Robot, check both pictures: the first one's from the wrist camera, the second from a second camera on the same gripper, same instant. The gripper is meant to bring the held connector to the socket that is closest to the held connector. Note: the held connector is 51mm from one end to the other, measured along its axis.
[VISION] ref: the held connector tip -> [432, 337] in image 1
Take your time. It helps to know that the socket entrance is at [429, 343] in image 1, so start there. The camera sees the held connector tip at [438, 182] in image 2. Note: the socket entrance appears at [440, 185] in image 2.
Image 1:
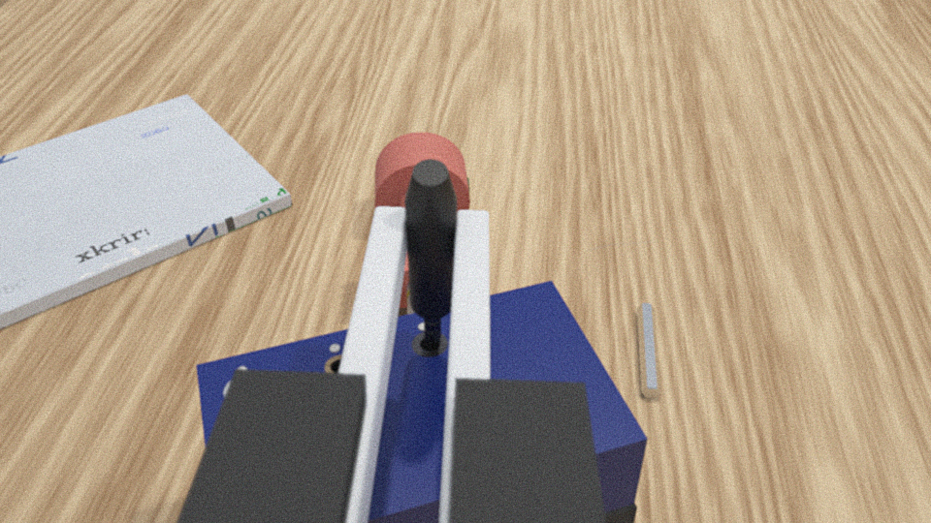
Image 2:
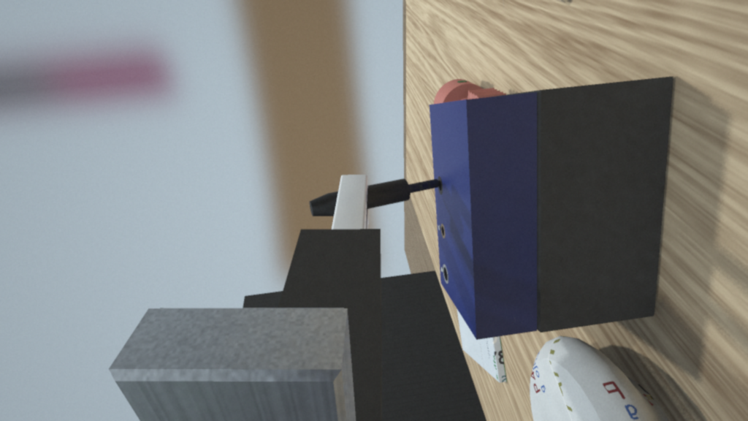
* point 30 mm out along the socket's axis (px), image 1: [422, 229]
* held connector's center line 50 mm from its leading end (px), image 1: [430, 175]
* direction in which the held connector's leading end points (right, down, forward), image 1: [-0.03, 0.59, 0.81]
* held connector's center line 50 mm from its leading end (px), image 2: [313, 208]
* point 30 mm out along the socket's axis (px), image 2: [364, 194]
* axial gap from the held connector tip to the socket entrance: 0.6 mm
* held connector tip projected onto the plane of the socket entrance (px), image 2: [439, 182]
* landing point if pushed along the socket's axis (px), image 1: [432, 339]
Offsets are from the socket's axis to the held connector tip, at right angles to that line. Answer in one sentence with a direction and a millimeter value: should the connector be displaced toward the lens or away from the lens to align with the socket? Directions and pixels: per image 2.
It should be displaced 0.7 mm toward the lens.
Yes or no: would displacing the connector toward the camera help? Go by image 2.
Yes
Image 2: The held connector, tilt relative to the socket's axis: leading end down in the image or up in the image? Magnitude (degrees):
up, 4°
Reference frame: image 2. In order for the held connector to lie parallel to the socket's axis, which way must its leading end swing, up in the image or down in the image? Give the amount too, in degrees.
down, 4°
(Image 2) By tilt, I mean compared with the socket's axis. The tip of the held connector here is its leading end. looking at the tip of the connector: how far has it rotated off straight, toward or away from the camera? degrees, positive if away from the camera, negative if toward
+13°
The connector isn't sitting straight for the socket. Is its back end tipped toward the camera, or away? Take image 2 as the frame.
Toward
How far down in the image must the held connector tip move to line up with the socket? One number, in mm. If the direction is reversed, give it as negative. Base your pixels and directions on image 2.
1.1
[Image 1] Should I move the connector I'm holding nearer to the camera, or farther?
I should move it nearer.
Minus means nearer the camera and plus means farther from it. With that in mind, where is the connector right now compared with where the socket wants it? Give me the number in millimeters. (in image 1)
+1.1 mm
